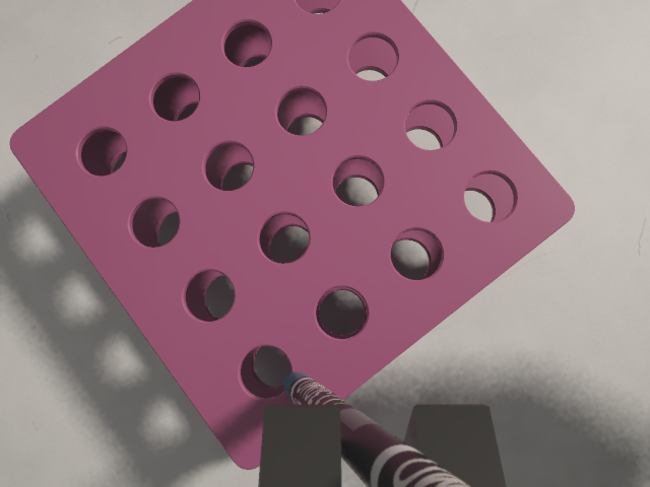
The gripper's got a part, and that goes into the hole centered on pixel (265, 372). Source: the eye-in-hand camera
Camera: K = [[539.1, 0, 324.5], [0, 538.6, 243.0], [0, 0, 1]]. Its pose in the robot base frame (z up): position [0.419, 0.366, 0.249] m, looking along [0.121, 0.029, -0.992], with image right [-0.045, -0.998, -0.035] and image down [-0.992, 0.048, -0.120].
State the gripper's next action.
Swing the part's back end 13.4 degrees left, pivoting on its leading end. Shift the part 9.7 mm left and 3.5 mm up in the image. Then guide it straight in.
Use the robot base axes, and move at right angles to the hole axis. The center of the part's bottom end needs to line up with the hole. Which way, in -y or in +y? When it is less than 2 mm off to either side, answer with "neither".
+y
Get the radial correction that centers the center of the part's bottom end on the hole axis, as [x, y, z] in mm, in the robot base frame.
[3.9, 9.5, 0.0]
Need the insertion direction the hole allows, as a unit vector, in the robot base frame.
[0.00, 0.00, -1.00]
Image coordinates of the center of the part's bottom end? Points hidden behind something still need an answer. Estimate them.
(296, 385)
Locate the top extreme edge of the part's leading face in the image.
(296, 374)
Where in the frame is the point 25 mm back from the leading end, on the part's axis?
(311, 397)
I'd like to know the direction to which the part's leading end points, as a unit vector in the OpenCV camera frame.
[-0.20, 0.12, 0.97]
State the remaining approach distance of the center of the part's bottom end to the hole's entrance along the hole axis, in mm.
Unclear from nearly end-on: probably 0 to 14 mm. A side view would settle it.
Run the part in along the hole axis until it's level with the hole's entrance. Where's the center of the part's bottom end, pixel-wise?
(297, 384)
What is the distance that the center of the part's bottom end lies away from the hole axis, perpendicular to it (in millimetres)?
10.3
